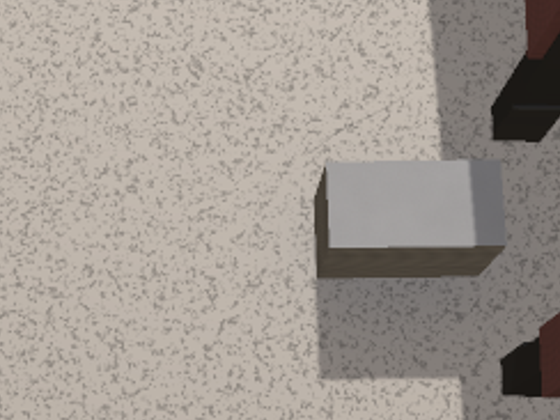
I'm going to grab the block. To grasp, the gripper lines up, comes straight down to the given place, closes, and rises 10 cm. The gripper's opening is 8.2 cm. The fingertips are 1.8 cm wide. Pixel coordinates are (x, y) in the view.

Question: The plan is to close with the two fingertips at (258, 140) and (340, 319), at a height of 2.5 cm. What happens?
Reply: It slips out as the fingers close.
